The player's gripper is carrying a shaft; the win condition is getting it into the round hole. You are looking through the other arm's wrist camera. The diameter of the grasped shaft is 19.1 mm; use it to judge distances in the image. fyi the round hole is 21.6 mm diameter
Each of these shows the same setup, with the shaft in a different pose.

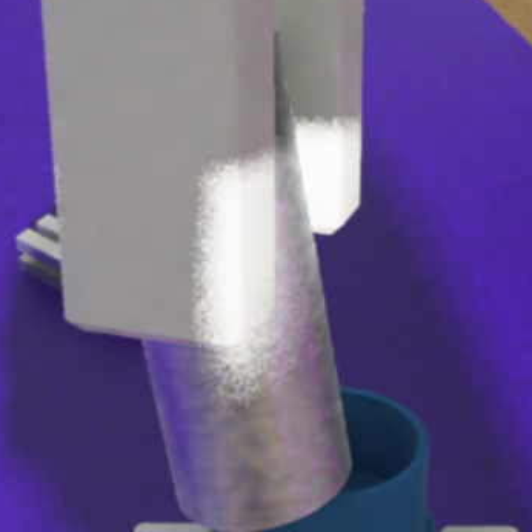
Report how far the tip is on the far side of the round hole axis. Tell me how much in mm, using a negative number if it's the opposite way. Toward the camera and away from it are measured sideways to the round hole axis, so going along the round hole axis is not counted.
-9.9
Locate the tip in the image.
(264, 475)
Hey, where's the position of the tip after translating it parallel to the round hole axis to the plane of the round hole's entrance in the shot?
(265, 489)
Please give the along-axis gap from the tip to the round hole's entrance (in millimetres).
1.8 mm

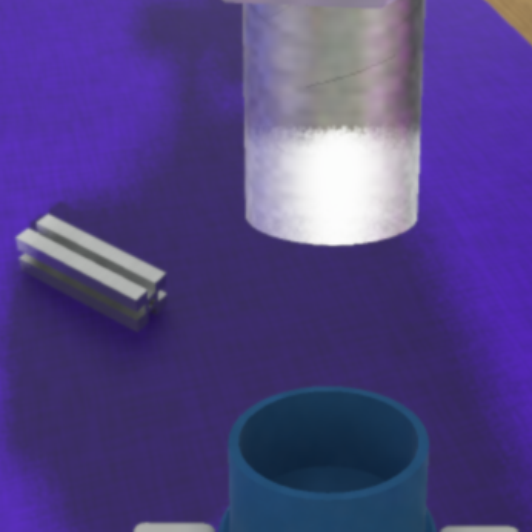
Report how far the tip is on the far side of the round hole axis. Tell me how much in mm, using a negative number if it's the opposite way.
0.0
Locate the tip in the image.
(331, 213)
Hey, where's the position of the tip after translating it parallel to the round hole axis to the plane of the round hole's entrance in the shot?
(328, 437)
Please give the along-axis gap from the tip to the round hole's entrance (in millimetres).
28.5 mm

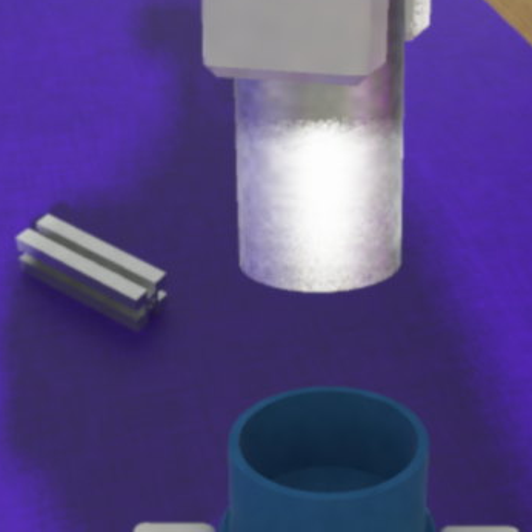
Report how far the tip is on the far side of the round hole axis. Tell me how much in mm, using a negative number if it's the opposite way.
4.8
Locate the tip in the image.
(320, 259)
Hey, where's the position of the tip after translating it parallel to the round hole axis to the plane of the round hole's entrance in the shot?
(318, 415)
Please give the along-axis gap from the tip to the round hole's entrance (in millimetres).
21.0 mm

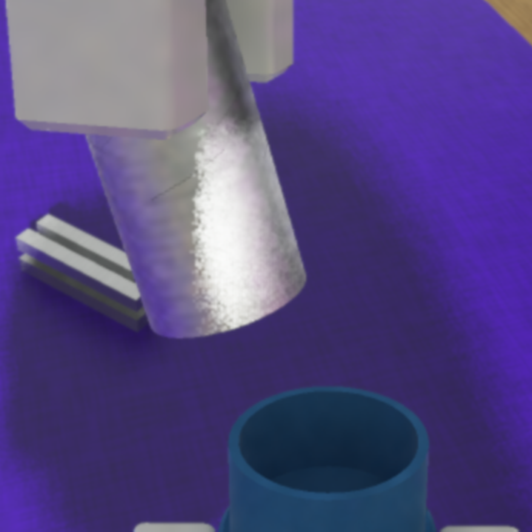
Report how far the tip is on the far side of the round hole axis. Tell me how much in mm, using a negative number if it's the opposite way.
4.2
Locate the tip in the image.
(228, 298)
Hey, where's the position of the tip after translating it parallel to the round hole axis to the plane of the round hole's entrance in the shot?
(231, 420)
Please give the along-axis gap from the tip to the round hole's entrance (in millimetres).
16.5 mm

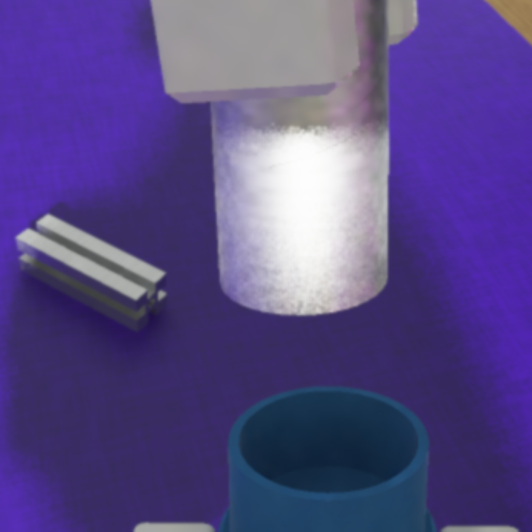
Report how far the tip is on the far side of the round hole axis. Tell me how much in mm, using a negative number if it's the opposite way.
0.8
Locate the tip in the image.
(304, 276)
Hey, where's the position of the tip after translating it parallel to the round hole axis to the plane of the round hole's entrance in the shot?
(303, 433)
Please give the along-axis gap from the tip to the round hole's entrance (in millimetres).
20.5 mm
